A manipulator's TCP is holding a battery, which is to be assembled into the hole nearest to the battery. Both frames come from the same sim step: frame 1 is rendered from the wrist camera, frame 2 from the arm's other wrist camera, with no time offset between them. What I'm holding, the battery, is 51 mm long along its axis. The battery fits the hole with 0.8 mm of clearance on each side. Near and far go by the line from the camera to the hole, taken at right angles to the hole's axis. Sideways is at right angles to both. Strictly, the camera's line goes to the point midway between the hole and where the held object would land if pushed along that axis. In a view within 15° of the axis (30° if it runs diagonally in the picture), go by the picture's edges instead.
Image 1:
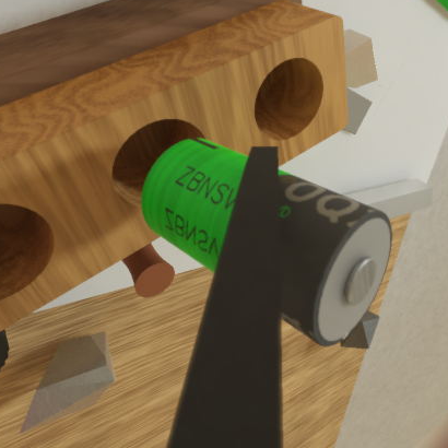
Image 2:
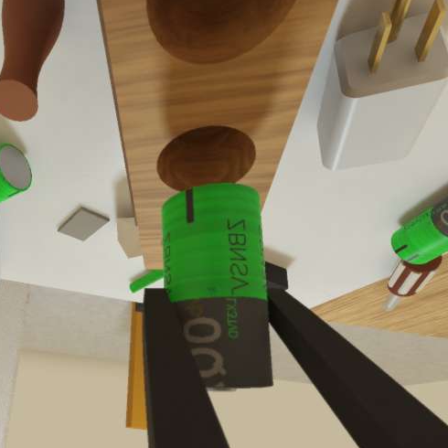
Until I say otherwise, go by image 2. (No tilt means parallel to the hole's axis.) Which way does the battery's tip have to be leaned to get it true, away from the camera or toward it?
Away
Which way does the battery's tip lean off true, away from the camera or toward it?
Toward
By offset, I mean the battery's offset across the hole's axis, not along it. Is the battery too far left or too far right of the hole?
right
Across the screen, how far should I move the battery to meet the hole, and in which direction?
1 mm to the left
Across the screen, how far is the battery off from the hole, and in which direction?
1 mm to the right
